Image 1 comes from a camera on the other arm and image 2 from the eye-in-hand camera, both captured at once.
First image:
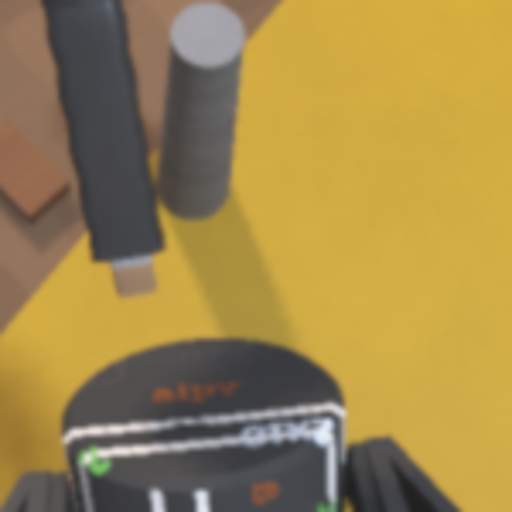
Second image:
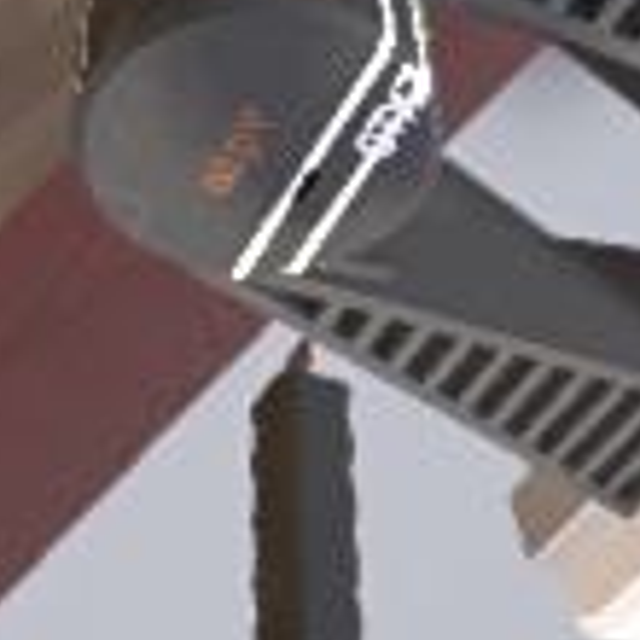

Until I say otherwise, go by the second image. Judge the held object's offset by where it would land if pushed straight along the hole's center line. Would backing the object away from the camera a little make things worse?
Yes
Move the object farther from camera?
No
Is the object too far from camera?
Yes
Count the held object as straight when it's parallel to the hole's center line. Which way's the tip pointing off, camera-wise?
Toward the camera.
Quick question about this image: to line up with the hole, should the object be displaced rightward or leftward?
It should be displaced rightward.
